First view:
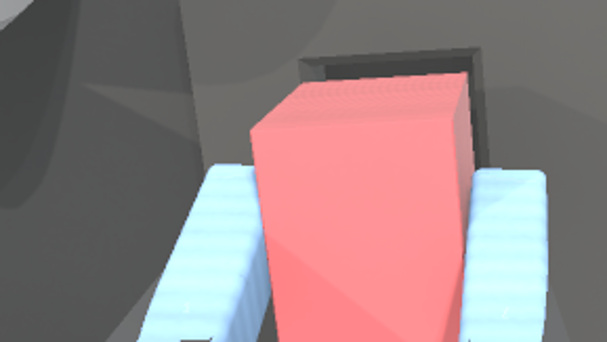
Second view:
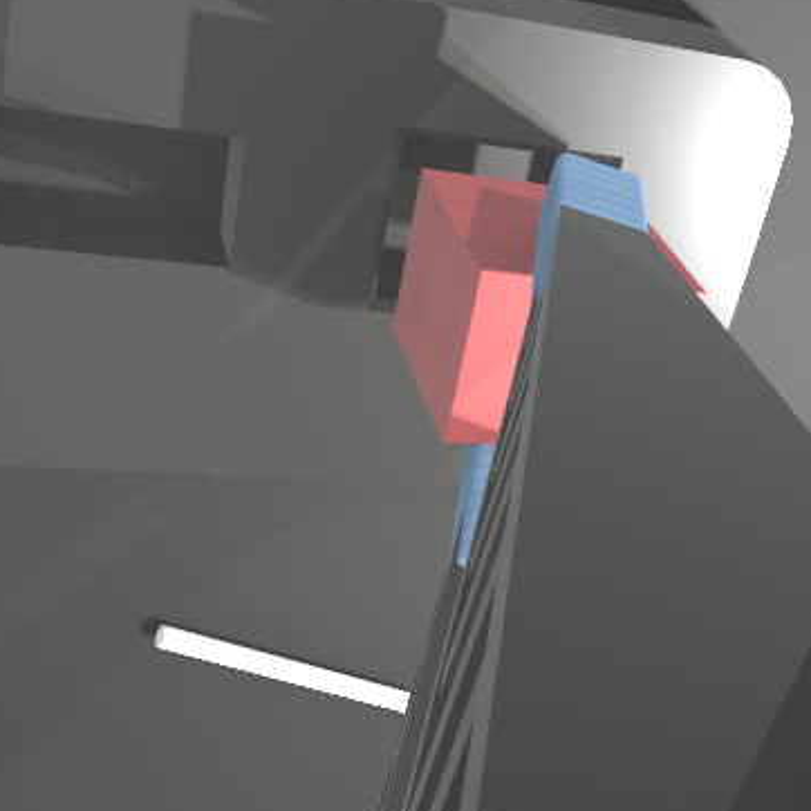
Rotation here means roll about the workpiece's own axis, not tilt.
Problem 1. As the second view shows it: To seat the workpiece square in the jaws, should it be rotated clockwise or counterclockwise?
Clockwise
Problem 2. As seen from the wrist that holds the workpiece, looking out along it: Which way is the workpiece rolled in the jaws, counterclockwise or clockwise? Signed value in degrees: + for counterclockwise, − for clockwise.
+4.6
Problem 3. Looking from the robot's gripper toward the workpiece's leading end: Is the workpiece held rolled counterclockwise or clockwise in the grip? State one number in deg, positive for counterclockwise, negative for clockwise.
+4.6
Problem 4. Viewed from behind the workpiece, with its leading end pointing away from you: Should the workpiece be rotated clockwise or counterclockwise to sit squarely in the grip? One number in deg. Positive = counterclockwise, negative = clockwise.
-4.6
